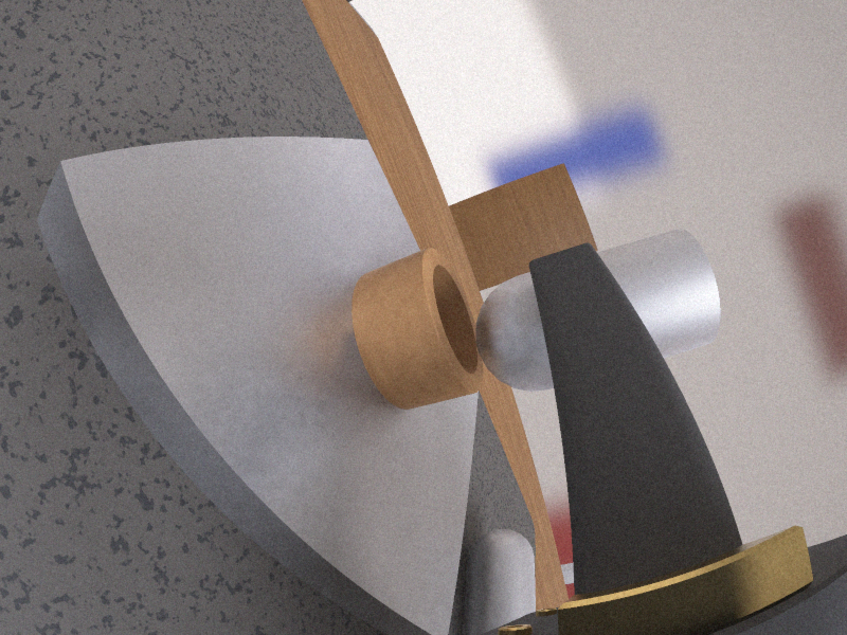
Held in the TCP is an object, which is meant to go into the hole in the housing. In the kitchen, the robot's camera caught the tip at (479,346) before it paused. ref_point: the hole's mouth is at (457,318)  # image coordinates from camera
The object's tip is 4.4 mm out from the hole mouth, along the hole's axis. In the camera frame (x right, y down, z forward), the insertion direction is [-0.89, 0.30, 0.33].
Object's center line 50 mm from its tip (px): (653,298)
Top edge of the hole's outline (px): (440,265)
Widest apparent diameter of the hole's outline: 114 px
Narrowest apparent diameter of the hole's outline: 28 px
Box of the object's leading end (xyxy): [475, 335, 483, 357]
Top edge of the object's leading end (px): (476,335)
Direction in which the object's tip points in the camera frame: [-0.90, 0.26, 0.36]
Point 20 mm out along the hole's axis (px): (523,296)
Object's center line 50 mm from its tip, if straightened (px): (649,291)
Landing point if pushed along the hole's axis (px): (464,351)
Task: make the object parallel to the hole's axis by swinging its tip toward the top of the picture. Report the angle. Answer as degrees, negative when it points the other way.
-2
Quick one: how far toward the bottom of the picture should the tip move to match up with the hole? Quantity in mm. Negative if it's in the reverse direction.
-9
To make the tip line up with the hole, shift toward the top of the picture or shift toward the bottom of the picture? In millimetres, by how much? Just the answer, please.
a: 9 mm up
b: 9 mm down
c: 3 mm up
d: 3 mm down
a
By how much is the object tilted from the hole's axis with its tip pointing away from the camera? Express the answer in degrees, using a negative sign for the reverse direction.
1
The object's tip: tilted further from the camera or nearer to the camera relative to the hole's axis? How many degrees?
Further, 1°
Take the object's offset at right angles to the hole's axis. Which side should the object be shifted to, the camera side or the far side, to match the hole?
The far side, 3 mm.
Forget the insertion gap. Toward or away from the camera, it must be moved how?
Away from the camera
